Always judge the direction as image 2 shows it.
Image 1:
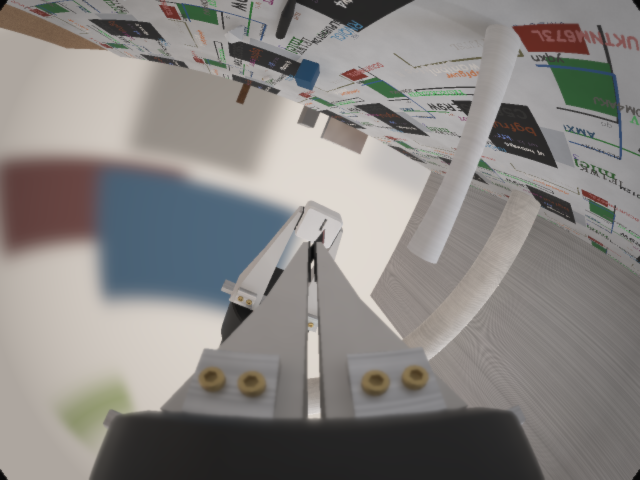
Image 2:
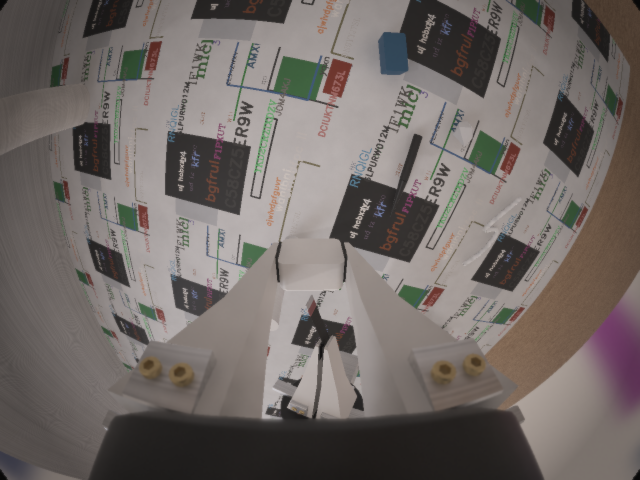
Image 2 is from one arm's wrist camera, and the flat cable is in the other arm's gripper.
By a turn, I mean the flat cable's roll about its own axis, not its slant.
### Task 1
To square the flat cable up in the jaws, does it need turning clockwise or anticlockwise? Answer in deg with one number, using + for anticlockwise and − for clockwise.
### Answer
-3
